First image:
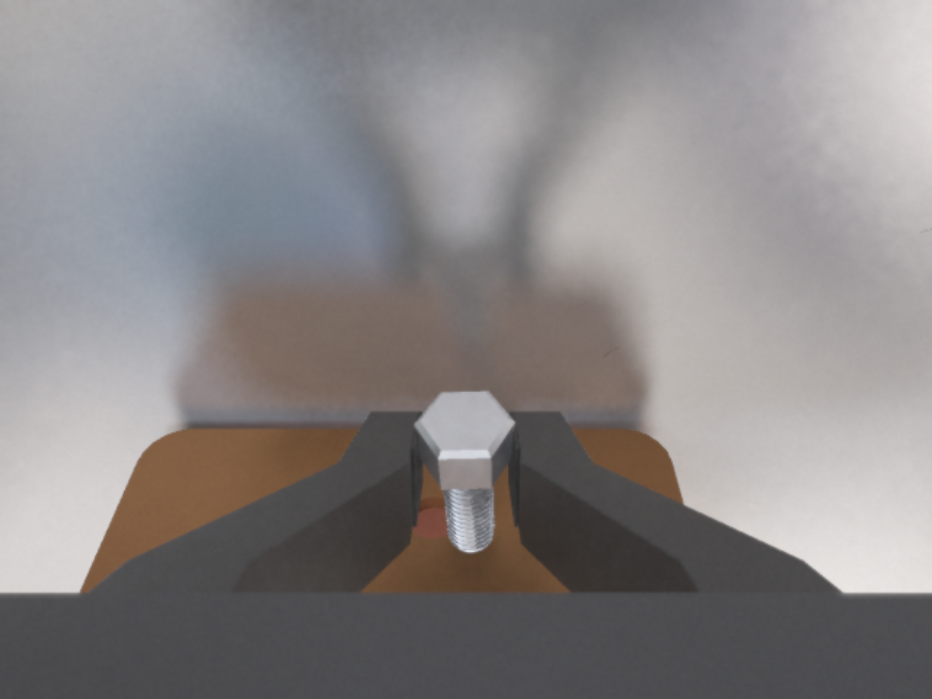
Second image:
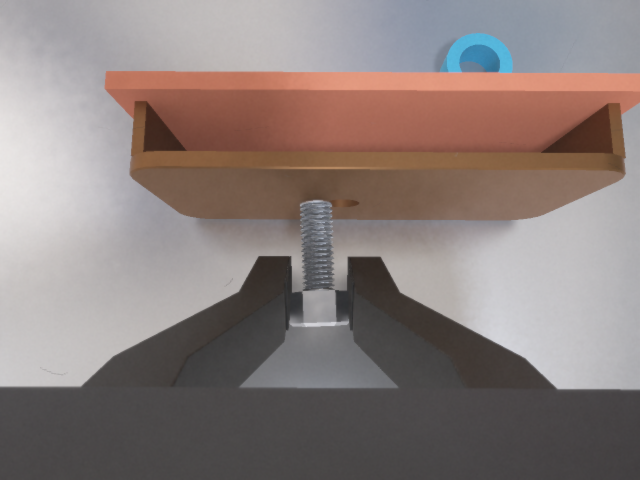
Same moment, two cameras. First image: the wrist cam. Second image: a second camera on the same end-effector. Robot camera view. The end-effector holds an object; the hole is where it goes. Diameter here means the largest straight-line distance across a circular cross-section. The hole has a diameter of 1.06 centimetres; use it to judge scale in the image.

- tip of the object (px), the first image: [471, 532]
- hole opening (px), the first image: [433, 517]
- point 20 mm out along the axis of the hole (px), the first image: [430, 460]
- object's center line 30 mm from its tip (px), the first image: [465, 442]
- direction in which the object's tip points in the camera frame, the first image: [0.04, 0.74, 0.68]
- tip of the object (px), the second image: [315, 203]
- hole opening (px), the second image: [342, 203]
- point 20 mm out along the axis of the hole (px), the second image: [342, 267]
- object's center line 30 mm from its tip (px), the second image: [319, 303]
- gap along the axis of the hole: 1 mm
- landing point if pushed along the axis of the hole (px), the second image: [315, 199]
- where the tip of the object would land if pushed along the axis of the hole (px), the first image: [471, 535]

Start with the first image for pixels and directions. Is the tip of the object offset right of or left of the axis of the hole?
right

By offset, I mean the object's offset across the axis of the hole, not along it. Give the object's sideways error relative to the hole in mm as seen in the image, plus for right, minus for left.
+8 mm

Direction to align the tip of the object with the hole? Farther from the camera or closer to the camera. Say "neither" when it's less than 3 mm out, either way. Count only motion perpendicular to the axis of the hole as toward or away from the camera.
farther

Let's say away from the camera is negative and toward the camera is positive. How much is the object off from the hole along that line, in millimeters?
+5 mm

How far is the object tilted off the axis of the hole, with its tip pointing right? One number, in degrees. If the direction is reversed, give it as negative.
2

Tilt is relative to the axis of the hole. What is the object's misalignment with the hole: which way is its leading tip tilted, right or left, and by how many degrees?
Right, 2 degrees
